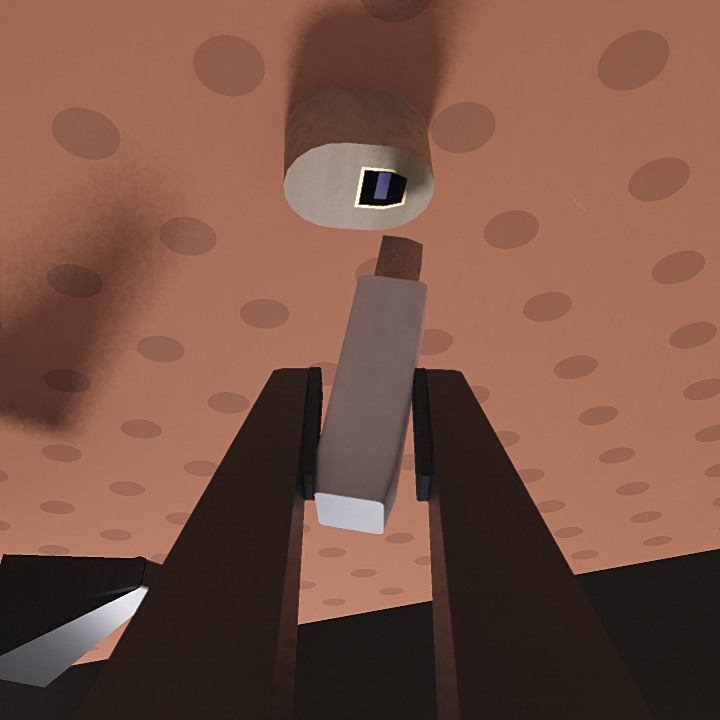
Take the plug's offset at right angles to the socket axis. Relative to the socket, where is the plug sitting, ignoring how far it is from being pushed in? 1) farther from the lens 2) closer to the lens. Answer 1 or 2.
1
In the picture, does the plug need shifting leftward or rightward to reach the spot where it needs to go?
It needs shifting leftward.
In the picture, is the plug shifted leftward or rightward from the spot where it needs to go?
It's shifted rightward.
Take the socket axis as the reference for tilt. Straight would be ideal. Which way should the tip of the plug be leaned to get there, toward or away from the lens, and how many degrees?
Toward the lens, 2°
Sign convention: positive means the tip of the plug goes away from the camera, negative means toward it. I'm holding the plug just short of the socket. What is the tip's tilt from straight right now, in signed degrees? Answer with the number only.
2
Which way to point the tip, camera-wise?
Toward the camera.
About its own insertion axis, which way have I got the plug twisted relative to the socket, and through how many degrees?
Counterclockwise, through 9 degrees.
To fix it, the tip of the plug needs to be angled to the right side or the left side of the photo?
It needs to be angled to the left side.
